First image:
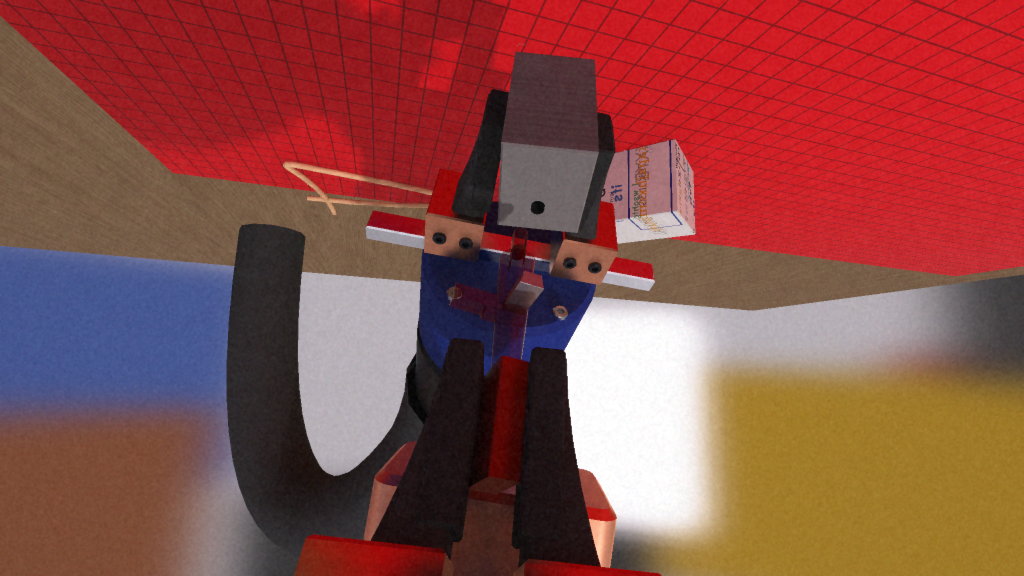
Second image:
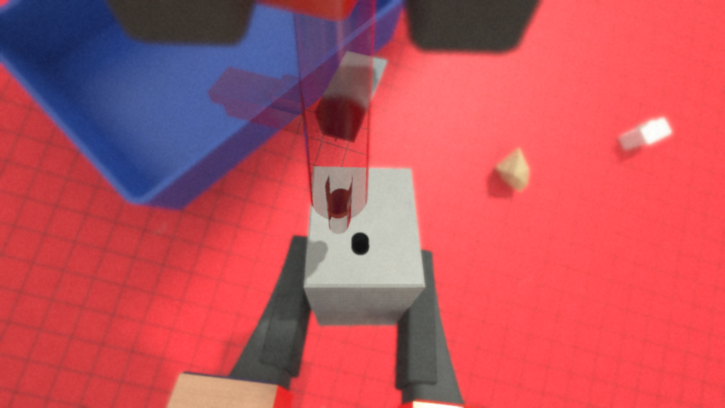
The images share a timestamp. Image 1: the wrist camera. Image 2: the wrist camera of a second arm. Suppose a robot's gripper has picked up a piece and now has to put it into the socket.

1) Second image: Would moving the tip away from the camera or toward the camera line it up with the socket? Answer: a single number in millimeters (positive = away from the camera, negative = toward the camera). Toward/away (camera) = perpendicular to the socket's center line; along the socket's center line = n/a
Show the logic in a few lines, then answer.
The second image: tip at (340, 222), socket at (360, 243)
The first image: tip at (520, 233), socket at (537, 207)
Let g be the gap along the axis, d the offset away from the second image's camera, and s the offset to the right in the second image
s ≈ -3.5 mm
In the second image it looks 2.8 mm out along the axis: 0.4 g + 0.91 d + 0.07 s = 2.8
In the first image it looks 5.9 mm out along the axis: 0.7 g - 0.71 d + 0.07 s = 5.9
Solving: g = 8.4 mm, d = -0.4 mm
Final answer: 0.4
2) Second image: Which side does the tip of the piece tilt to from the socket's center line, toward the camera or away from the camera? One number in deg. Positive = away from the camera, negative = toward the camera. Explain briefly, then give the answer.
Tip at (340, 222)
30 mm back along its center line: (334, 25)
If it were straight, that would be at (337, 27)
The difference has a component of 1.6 px away from the camera
At about 8.14 px/mm, that's 1.6 / 8.14 = 0.2 mm
Its back end leans asin(0.2 / 30) = 0° that way
Final answer: 0
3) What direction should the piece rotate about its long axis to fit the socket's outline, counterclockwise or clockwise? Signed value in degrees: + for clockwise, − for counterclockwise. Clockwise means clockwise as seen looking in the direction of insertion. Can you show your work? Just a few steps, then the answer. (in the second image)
Across its tip, its midline runs from (330, 219) to (349, 224)
Matched to the socket, that would run from (330, 222) to (349, 222)
So it's rolled about 18° clockwise
Final answer: -18
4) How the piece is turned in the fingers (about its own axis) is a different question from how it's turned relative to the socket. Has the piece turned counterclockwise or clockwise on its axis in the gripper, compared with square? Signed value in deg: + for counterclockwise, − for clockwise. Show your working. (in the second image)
Across its tip, its midline runs from (330, 219) to (349, 224)
Square in the fingers, that would run from (330, 222) to (349, 222)
So it's rolled about 18° clockwise
Final answer: -18
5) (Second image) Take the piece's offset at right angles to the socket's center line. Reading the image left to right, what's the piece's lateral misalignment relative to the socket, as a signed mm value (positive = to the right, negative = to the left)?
-3.5 mm
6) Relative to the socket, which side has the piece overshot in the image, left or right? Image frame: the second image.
Left
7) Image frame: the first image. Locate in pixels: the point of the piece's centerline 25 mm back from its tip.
(509, 329)
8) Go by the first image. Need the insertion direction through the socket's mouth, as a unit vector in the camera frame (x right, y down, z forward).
[0.08, -0.82, 0.57]
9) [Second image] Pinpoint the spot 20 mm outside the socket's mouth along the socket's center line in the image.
(368, 177)
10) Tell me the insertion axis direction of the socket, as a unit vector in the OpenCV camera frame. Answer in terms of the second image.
[-0.05, 0.51, 0.86]
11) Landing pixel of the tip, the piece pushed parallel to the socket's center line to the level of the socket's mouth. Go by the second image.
(340, 244)
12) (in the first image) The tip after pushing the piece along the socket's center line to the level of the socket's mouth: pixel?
(522, 206)
